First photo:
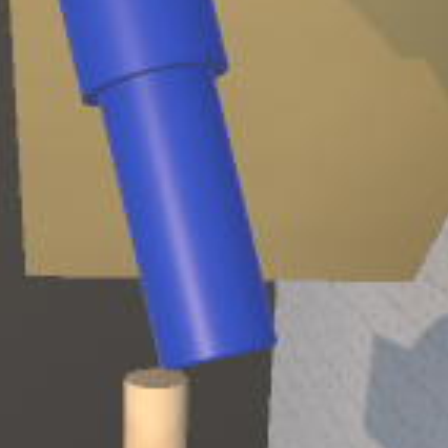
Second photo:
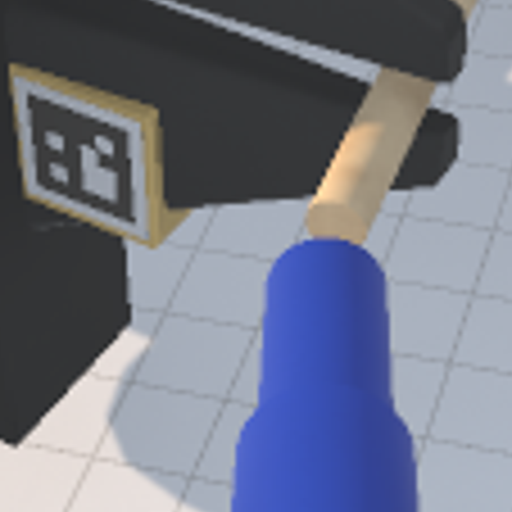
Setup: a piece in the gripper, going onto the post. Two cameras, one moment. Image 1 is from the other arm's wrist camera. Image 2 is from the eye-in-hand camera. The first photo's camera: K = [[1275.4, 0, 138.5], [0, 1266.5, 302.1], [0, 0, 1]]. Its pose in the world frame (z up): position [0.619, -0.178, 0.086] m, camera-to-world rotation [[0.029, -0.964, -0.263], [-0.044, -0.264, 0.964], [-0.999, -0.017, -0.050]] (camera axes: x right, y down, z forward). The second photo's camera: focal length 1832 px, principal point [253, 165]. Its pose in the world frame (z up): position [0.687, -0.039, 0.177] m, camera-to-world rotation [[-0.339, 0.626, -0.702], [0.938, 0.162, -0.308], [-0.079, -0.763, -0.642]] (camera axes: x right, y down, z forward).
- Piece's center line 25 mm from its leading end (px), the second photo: [325, 471]
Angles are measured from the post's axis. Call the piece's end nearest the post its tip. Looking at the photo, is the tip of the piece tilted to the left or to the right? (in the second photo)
To the left.
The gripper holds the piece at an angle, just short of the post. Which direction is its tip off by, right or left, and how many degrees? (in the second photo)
Left, 12.2 degrees
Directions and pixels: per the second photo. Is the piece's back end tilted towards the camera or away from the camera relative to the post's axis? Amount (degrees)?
Towards, 18.8°
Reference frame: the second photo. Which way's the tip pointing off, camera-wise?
Away from the camera.
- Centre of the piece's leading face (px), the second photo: [326, 289]
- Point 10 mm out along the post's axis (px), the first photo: [157, 261]
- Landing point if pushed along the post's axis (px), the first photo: [219, 379]
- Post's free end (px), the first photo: [156, 378]
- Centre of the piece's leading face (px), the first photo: [220, 358]
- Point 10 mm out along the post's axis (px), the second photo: [295, 309]
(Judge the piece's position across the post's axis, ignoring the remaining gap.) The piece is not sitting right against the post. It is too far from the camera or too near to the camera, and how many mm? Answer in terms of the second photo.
Too far from the camera, by 5.0 mm.
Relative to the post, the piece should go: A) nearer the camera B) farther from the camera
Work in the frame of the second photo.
A
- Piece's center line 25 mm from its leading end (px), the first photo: [151, 67]
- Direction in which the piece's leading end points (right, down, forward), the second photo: [0.04, -0.44, 0.90]
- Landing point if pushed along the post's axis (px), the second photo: [333, 274]
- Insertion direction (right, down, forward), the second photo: [0.34, -0.61, 0.72]
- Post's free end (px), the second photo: [335, 226]
